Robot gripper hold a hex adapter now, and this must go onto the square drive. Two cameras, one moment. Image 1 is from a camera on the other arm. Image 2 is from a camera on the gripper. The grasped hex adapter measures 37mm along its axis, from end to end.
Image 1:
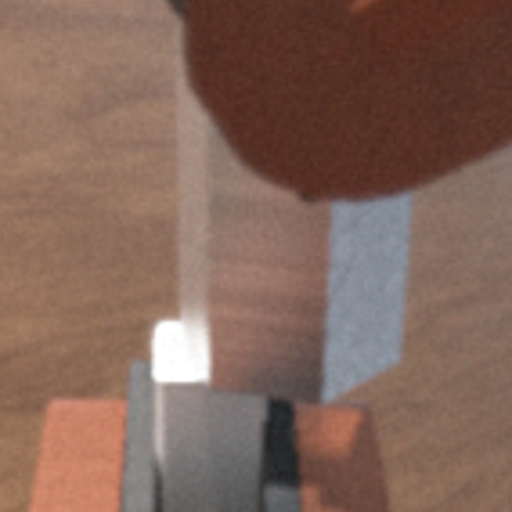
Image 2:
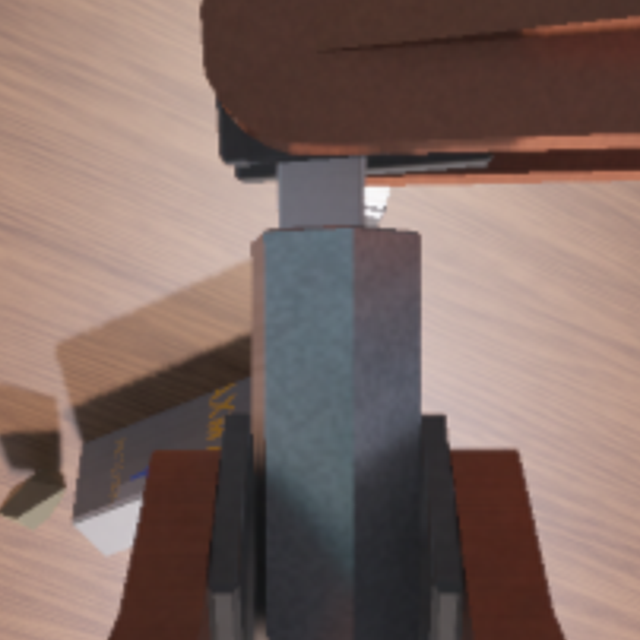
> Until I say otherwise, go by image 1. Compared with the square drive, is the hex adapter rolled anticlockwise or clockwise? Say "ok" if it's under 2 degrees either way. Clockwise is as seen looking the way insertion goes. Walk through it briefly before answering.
Across its leading end, its midline runs from [186, 337] to [391, 365]
Matched to the square drive, that would run from [182, 351] to [393, 351]
So it's rolled about 15° clockwise
So: Clockwise
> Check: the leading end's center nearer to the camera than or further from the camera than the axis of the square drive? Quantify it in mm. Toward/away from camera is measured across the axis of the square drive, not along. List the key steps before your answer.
Image 1: leading end at [287, 351], square drive at [210, 351]
Image 2: leading end at [334, 235], square drive at [323, 233]
Let g be the gap along the axis, d the offset away from image 1's camera, and s the offset to the right in image 1
s ≈ 4.6 mm
In image 1 it looks 0.0 mm out along the axis: 0.87 g + 0.5 d - 0.01 s = 0.0
In image 2 it looks 0.8 mm across the axis (right is positive): -1.0 d - 0.05 s = 0.8
Solving: g = 0.6 mm, d = -1.0 mm
So: Nearer, 1.0 mm
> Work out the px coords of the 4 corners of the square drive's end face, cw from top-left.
[158, 325], [262, 325], [265, 378], [155, 378]
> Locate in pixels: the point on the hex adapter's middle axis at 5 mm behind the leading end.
[290, 274]
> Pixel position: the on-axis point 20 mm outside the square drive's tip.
[210, 19]
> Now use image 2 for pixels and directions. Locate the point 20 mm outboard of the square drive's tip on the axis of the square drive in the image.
[324, 495]
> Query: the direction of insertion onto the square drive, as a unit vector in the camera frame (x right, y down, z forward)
[-0.01, -1.00, -0.08]
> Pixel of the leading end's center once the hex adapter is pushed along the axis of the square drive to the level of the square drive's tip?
[334, 225]
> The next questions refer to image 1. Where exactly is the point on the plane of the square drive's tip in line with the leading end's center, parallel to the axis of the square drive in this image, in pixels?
[287, 361]
